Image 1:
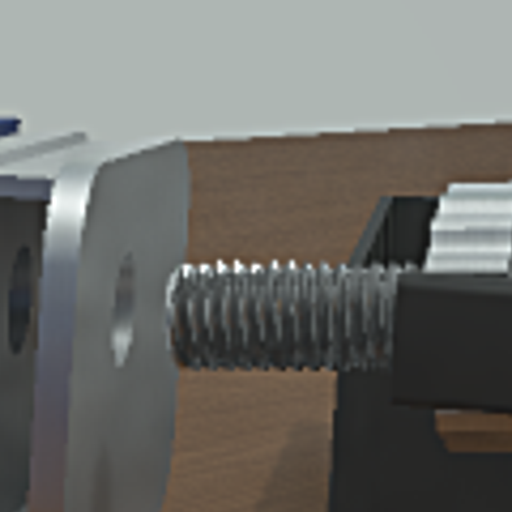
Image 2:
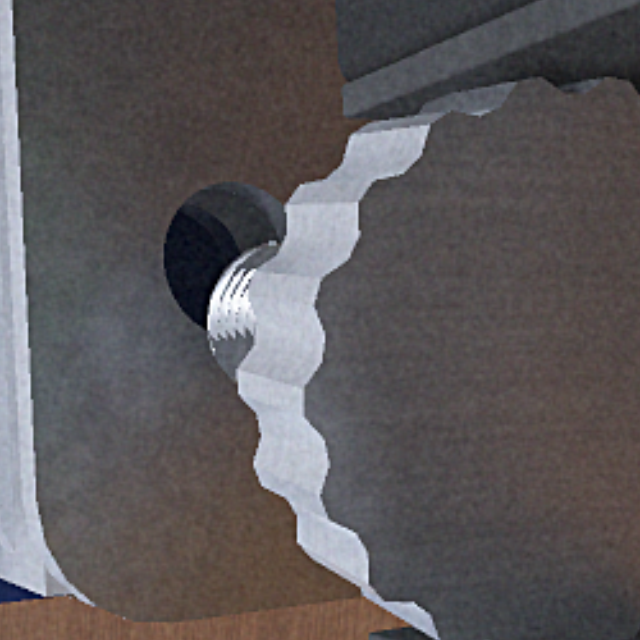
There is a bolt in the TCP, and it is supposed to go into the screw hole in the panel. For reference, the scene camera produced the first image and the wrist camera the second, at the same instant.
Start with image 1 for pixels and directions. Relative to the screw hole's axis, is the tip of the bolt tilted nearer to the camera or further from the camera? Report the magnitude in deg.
Further, 8 deg
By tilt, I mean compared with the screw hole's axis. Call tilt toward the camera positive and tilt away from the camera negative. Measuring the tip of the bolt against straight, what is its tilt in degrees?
-8°
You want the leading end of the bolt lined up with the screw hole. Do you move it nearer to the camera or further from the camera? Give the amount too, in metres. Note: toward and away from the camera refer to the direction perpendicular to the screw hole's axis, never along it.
Further, 0.0070 m
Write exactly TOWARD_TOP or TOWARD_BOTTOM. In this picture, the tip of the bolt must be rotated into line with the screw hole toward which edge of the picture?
TOWARD_TOP
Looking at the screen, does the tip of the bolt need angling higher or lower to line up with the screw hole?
Higher
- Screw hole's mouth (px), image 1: (124,308)
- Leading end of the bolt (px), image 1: (179,317)
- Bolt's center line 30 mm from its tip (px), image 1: (379,317)
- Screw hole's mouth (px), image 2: (236,260)
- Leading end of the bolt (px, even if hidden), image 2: (278,320)
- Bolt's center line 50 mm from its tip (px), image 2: (554,372)
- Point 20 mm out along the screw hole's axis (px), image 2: (326,238)
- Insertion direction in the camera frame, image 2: [-0.46, 0.01, 0.89]
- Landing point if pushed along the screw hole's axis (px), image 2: (238,325)
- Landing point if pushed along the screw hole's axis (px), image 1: (115,311)
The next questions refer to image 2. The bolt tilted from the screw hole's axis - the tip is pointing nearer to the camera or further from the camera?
Further
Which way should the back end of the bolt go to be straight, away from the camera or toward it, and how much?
Away from the camera, 6 degrees.
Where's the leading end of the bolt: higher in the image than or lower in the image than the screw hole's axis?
Lower
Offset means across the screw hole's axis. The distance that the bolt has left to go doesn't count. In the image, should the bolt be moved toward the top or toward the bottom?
Top
